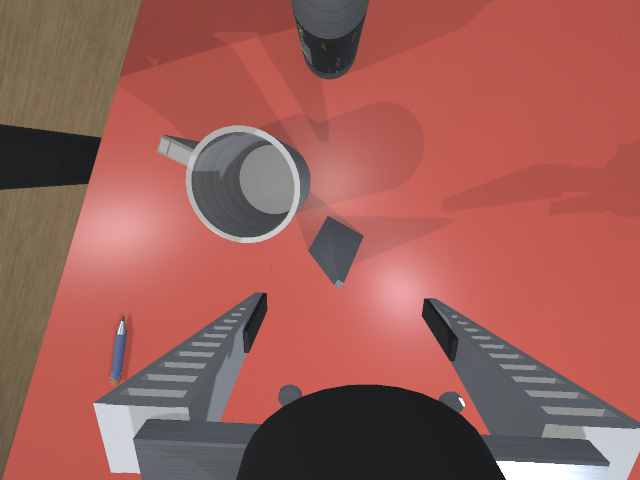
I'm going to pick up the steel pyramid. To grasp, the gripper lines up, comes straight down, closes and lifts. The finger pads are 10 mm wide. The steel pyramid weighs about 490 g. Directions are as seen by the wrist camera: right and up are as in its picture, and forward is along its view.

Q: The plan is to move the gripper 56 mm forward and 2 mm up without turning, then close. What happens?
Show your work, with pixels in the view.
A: Open fingertips: (282, 281) and (393, 285)
Their height above the table: 77 mm
Way in: clear.
The fingers overlap it by 17 mm from their tips.
They meet a corner or a slope.
That's too steep for friction to hold.
Answer: It slips out as the fingers close.
